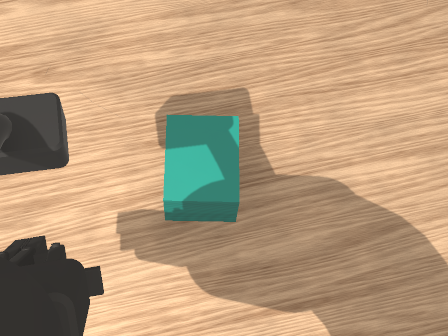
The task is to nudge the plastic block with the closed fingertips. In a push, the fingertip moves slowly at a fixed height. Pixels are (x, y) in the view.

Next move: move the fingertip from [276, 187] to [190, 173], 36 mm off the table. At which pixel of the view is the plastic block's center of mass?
[201, 168]

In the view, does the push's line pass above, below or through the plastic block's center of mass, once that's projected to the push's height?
Below it

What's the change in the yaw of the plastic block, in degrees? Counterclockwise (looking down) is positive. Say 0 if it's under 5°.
-32
